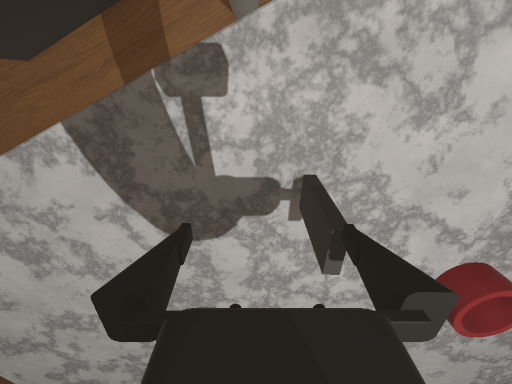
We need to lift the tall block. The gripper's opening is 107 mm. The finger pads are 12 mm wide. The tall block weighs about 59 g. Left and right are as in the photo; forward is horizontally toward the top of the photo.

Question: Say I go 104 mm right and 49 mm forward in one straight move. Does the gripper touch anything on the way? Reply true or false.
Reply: false
